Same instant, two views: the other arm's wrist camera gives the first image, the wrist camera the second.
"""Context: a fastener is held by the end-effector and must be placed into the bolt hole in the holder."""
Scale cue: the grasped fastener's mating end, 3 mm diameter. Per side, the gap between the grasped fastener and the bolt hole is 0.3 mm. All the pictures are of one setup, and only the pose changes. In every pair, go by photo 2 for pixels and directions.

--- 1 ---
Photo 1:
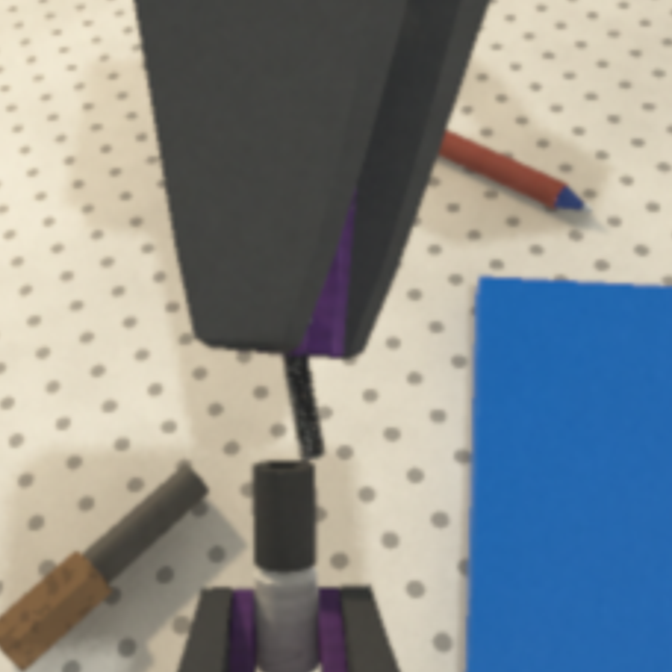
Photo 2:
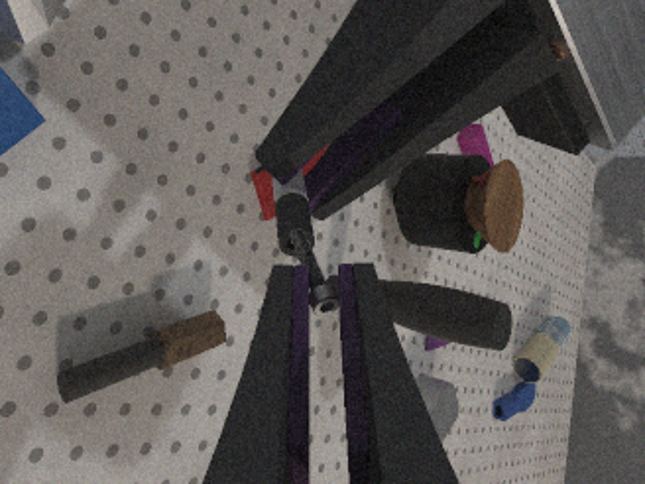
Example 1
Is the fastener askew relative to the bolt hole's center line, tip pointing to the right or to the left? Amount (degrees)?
11° left
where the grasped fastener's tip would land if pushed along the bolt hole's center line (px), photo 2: (296, 228)

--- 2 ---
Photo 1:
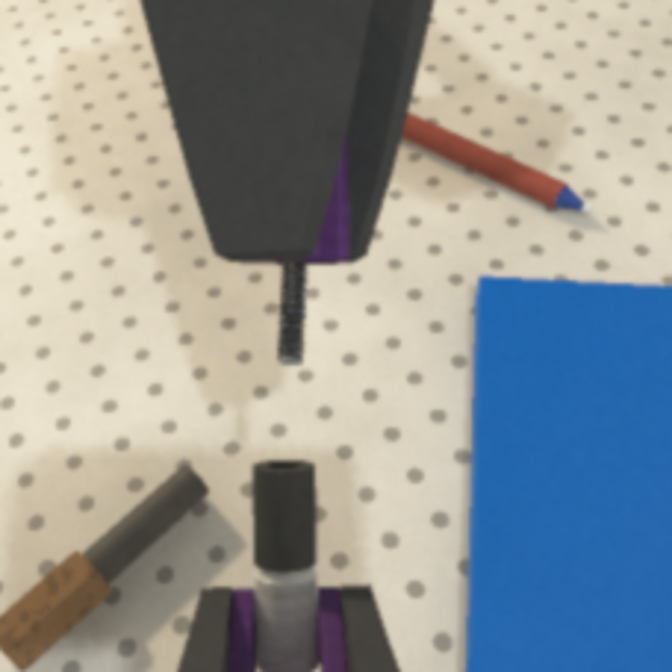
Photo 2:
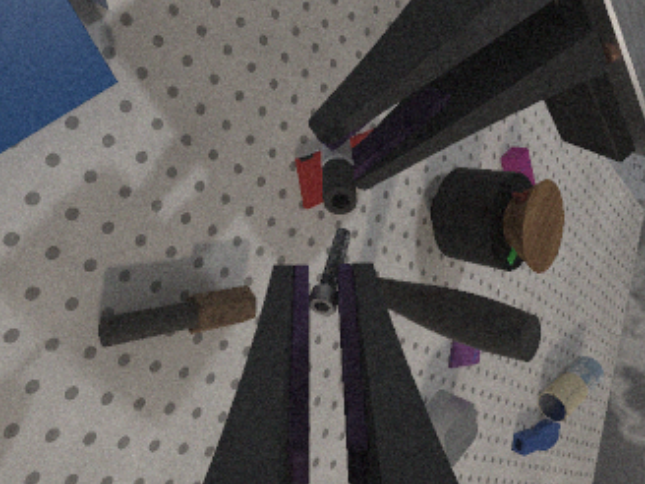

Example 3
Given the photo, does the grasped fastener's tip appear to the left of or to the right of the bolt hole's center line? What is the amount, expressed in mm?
0.2 mm right

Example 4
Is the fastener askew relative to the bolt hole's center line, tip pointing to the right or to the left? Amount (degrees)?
15° right
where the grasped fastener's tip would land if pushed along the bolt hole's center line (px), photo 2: (340, 196)

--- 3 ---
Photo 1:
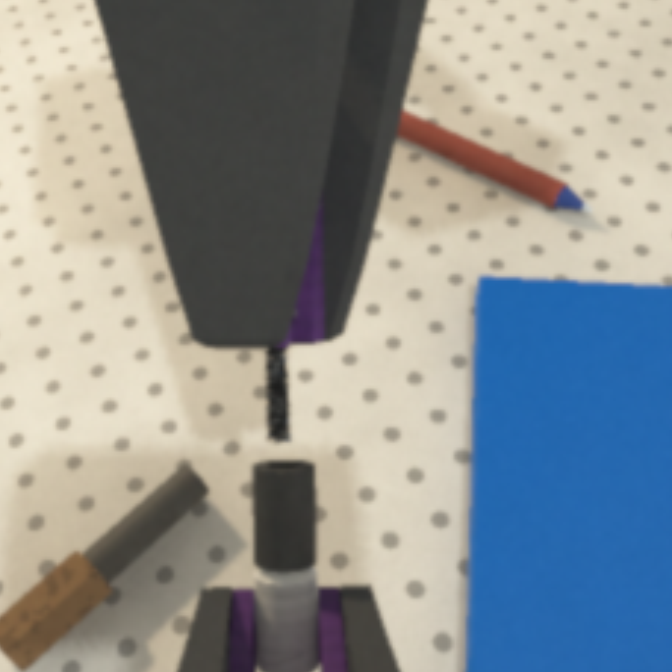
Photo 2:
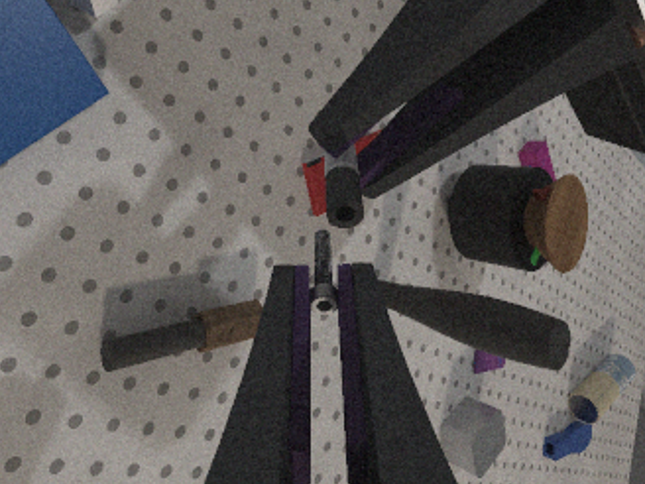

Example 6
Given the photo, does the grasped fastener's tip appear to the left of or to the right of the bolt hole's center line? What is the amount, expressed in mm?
4.4 mm left

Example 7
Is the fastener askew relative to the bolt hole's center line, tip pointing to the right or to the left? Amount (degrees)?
0°
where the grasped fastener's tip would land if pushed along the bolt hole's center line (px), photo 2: (322, 228)

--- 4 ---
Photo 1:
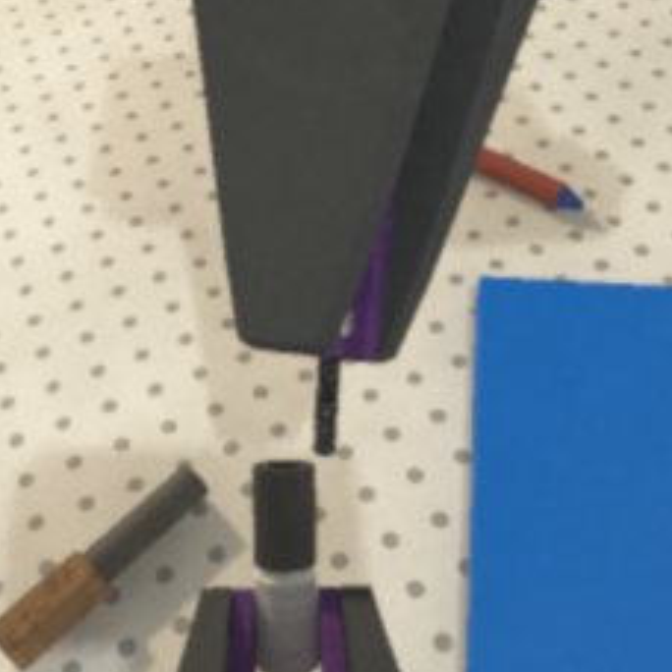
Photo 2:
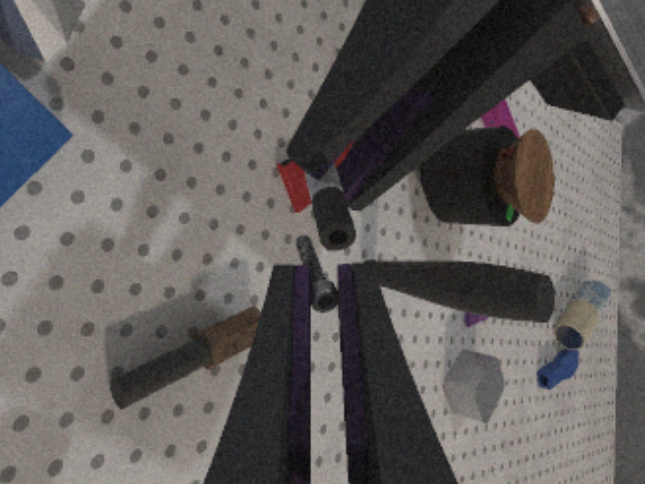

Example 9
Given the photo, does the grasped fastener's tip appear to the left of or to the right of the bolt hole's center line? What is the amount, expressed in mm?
6.6 mm left

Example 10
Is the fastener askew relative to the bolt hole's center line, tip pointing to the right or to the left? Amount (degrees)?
7° left
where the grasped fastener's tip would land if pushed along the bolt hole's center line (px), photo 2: (302, 239)

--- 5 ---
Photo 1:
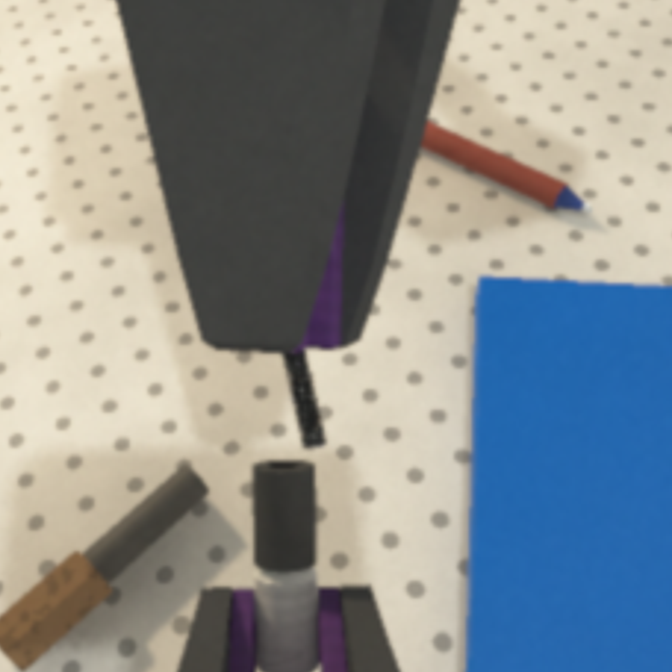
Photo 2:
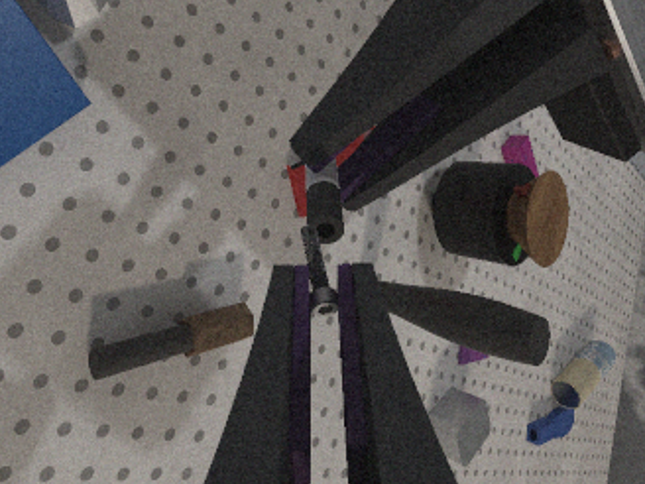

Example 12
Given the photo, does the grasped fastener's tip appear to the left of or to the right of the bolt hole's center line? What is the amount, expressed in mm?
3.2 mm left

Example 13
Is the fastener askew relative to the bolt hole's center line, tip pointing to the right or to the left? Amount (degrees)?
8° left
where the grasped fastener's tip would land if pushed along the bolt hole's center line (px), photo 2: (308, 222)
